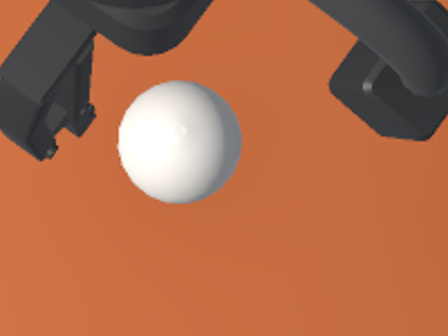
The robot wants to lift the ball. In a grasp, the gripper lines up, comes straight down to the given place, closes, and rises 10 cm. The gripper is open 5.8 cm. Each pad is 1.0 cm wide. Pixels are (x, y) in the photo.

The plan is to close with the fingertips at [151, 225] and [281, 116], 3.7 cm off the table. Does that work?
No.
